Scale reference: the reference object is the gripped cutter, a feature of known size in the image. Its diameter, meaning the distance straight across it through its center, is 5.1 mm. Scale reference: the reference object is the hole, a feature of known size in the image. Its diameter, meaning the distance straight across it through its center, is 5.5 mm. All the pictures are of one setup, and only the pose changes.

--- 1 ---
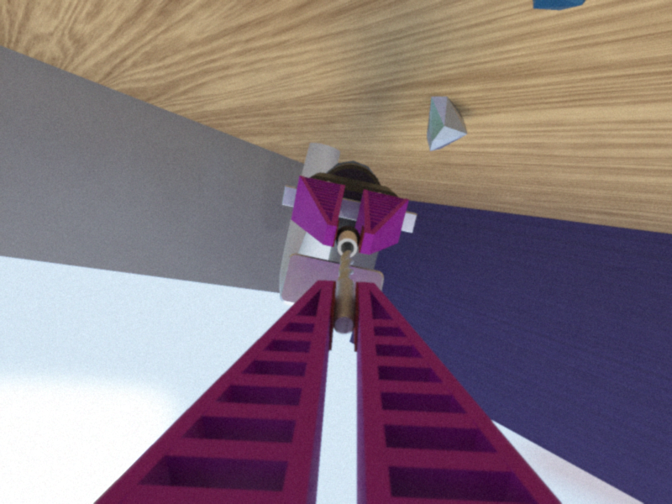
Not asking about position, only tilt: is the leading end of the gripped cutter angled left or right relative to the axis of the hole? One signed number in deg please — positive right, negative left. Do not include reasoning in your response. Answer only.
0

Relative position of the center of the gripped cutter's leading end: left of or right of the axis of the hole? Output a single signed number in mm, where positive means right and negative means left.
0.0

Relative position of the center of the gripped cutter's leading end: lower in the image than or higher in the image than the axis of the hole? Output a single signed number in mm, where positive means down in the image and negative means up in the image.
0.0

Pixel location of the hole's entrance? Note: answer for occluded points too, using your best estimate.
(347, 248)

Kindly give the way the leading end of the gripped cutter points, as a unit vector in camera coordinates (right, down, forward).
[0.02, -0.23, 0.97]

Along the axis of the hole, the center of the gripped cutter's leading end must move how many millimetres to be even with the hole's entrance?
Can't tell exactly when looking along the axis: about 6 to 24 mm. A side view would settle it.

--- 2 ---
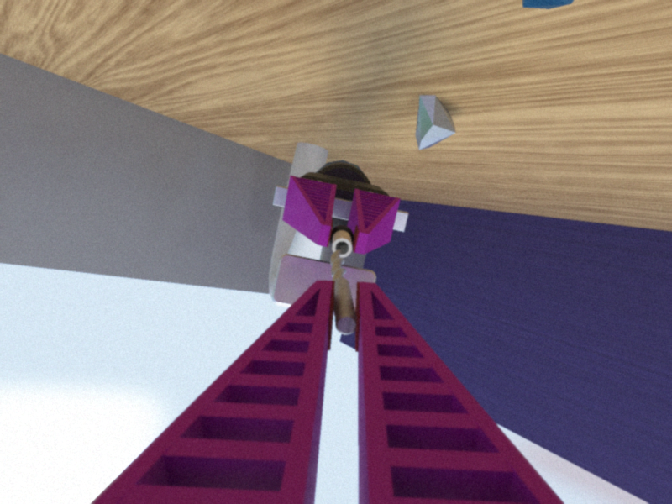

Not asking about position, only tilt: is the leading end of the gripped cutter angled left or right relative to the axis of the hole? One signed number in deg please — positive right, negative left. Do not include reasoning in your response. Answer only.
-2

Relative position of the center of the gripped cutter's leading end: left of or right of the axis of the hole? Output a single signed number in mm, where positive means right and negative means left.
-2.2

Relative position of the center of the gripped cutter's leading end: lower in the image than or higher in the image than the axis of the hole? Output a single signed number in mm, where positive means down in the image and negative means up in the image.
0.1

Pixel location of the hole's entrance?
(342, 247)

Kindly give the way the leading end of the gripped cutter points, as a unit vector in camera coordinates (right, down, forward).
[-0.05, -0.23, 0.97]

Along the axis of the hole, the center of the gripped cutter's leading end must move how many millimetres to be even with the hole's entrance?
Can't tell exactly when looking along the axis: about 5 to 23 mm. A side view would settle it.

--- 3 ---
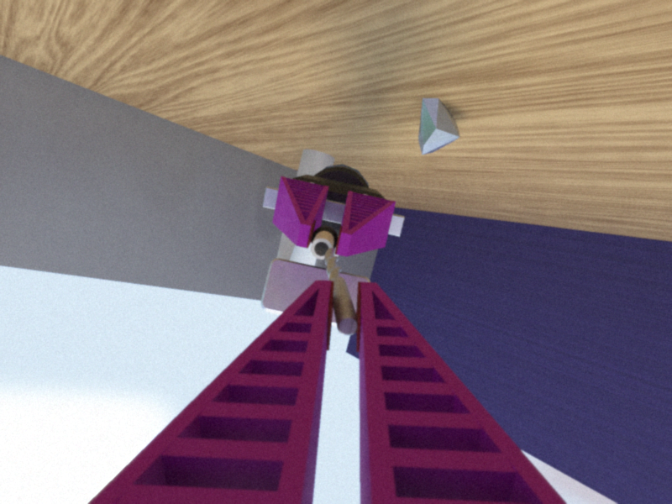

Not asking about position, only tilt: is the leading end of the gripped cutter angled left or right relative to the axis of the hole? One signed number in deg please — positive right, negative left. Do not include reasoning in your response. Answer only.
-6

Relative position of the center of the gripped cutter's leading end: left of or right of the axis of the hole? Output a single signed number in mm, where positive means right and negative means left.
3.3

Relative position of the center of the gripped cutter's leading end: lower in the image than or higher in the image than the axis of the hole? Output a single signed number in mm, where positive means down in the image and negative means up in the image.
1.6

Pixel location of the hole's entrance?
(321, 249)

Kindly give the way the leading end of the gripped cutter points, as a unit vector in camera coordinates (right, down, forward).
[-0.09, -0.25, 0.96]

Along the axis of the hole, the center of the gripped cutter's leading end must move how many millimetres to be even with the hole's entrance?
Can't tell exactly when looking along the axis: about 0 to 10 mm. A side view would settle it.

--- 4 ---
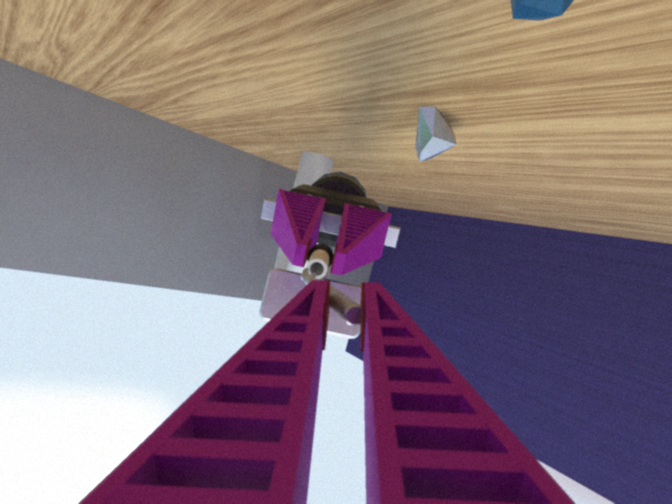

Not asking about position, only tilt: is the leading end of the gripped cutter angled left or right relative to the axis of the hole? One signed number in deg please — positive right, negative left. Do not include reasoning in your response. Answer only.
-13

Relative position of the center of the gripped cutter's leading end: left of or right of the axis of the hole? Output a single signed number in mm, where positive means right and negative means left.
-3.6

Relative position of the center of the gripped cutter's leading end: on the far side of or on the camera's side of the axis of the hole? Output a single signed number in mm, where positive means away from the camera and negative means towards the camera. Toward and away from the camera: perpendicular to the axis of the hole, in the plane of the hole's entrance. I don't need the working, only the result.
1.8

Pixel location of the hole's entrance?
(316, 269)

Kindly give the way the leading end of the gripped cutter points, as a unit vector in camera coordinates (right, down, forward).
[-0.26, -0.09, 0.96]

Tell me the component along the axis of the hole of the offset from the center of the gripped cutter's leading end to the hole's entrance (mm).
5.6

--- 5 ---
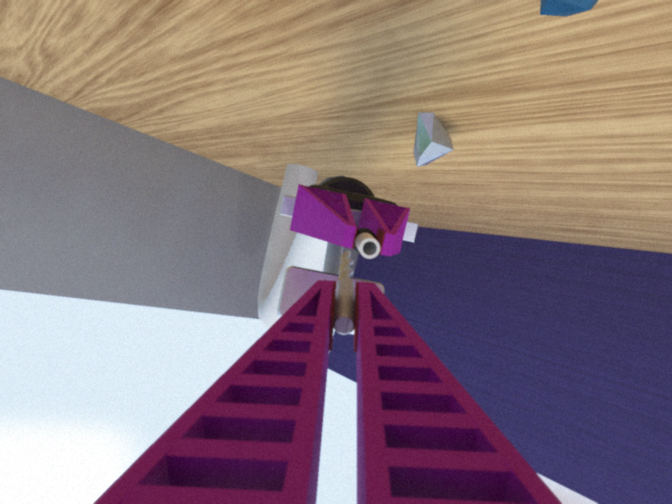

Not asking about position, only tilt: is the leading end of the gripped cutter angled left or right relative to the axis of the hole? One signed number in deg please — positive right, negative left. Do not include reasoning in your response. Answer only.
5

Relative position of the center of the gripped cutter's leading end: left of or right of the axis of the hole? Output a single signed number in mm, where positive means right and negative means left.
-9.2

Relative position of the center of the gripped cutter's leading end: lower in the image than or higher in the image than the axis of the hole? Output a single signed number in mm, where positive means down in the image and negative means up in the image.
2.1

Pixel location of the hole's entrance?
(369, 248)

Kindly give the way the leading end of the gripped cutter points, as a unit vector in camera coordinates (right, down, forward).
[0.02, -0.23, 0.97]

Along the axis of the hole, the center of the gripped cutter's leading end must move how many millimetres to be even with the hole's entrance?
Can't tell exactly when looking along the axis: about 0 to 15 mm. A side view would settle it.

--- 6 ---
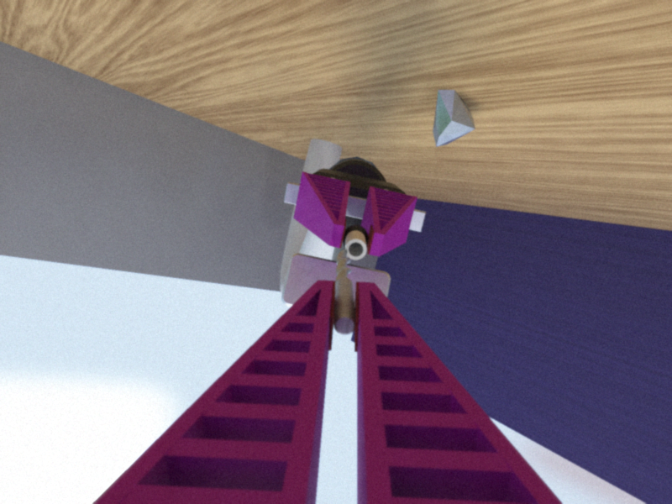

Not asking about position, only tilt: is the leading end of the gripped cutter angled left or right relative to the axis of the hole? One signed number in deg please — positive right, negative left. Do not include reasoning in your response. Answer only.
-1

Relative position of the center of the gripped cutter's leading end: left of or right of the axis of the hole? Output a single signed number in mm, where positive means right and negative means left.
-4.7

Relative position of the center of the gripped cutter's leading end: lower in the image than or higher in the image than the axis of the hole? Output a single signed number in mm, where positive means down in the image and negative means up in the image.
2.0

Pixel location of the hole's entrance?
(355, 249)

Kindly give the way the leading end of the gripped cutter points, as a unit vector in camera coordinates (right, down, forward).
[0.00, -0.23, 0.97]

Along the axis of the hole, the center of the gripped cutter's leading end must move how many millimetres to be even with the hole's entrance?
Can't tell exactly when looking along the axis: about 0 to 11 mm. A side view would settle it.

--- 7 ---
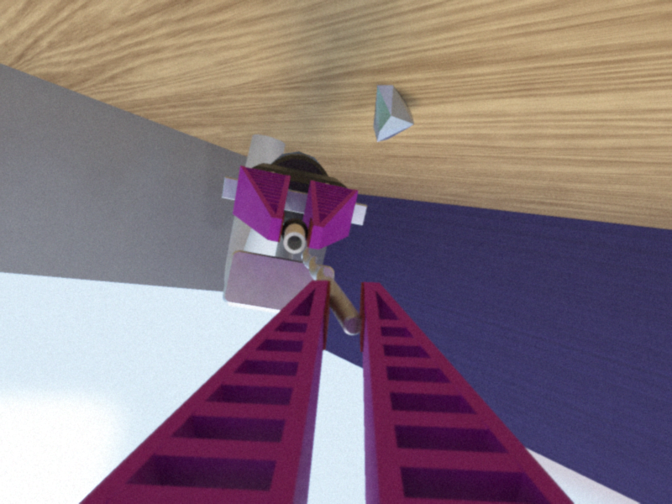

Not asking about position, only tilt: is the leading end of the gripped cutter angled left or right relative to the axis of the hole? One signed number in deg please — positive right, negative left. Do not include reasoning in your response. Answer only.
-9

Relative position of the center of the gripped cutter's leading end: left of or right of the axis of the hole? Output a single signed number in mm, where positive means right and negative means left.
4.0

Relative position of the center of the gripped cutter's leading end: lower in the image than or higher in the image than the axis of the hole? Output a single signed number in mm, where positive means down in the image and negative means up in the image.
4.0

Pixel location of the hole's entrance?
(294, 242)

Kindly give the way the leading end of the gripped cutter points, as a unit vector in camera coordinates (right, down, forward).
[-0.25, -0.25, 0.94]

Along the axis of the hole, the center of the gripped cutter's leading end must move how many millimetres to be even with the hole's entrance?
Can't tell exactly when looking along the axis: about 0 to 10 mm. A side view would settle it.

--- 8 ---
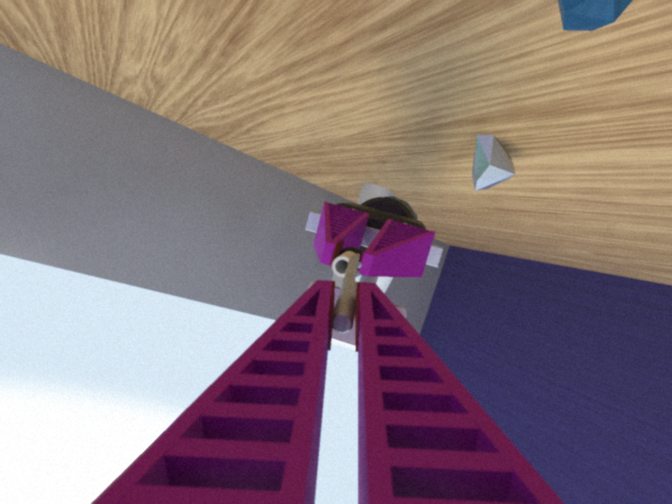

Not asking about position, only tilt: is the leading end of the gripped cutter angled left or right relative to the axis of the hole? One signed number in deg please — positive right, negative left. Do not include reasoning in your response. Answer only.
-6

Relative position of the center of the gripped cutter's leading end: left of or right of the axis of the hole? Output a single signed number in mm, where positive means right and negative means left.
5.7

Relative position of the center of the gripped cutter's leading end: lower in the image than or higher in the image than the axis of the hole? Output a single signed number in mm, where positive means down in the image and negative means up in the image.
-3.3

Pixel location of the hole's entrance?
(342, 266)

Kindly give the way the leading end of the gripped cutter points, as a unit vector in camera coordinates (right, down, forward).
[0.08, -0.20, 0.98]

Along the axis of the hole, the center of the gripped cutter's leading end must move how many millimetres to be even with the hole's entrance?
Can't tell exactly when looking along the axis: about 0 to 13 mm. A side view would settle it.
